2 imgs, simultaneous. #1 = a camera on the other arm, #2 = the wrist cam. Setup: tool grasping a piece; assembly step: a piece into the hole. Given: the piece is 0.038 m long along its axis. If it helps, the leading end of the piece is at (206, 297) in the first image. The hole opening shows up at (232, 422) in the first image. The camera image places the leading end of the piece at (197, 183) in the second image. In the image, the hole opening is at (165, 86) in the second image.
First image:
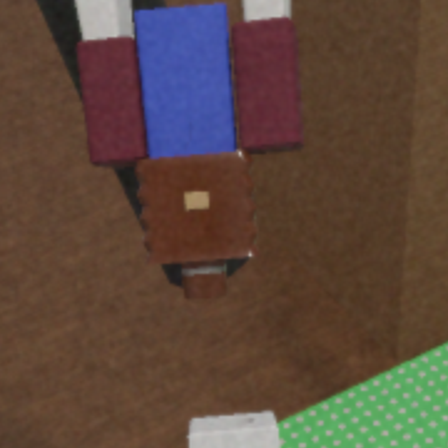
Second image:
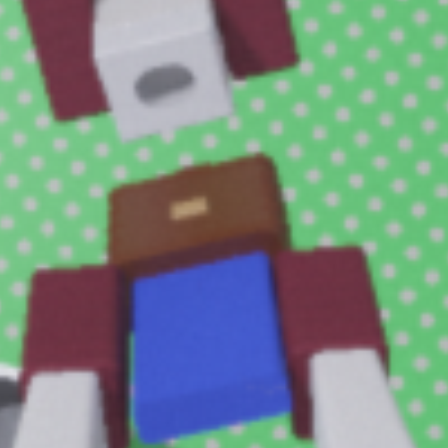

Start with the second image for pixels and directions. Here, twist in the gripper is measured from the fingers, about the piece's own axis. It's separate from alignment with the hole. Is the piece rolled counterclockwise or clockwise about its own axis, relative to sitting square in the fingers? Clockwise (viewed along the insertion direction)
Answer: counterclockwise

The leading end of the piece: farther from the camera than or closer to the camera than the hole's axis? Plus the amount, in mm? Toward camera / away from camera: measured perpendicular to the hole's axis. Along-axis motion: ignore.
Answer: farther, 2 mm

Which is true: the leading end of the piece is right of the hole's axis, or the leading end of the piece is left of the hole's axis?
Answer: right

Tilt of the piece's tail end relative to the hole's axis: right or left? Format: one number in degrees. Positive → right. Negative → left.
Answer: 0.0
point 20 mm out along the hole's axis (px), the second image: (168, 172)
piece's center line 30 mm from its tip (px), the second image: (208, 354)
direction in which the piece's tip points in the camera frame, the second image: [-0.04, -0.51, 0.86]
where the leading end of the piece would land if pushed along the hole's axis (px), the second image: (192, 105)
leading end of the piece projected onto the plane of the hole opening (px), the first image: (217, 419)
